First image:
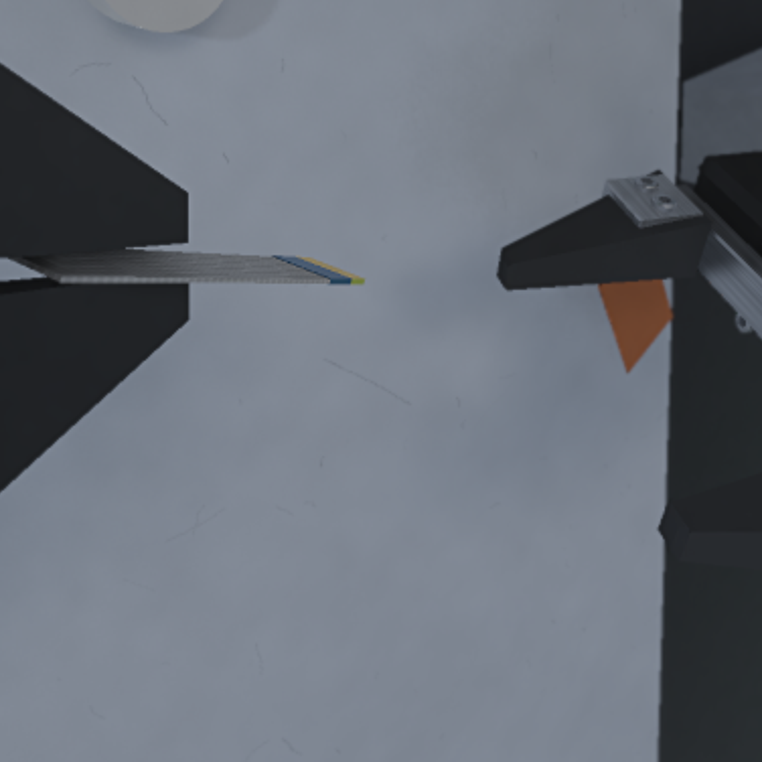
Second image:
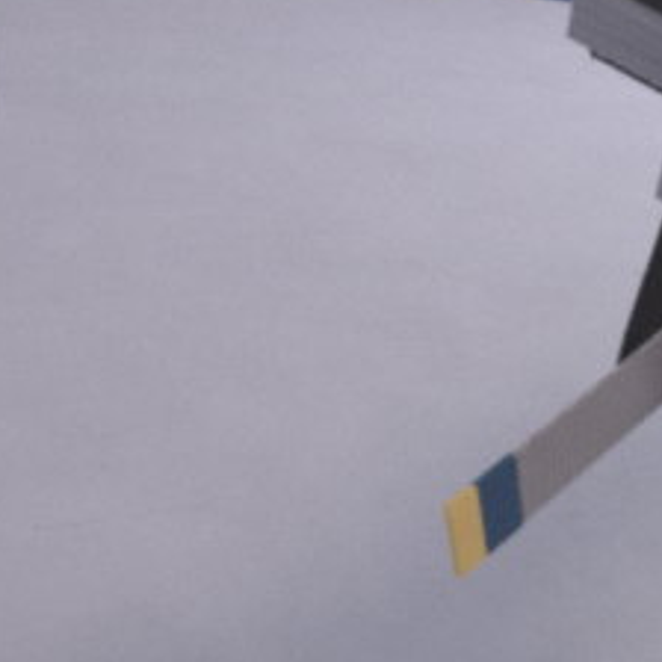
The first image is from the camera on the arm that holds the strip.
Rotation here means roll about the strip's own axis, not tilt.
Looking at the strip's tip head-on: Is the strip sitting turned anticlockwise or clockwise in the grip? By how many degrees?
anticlockwise, 17.4 degrees
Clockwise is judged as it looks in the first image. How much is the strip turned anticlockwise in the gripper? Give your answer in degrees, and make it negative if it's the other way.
-17.4
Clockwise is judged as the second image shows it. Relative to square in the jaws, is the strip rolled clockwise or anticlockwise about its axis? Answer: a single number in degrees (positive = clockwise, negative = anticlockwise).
-17.4
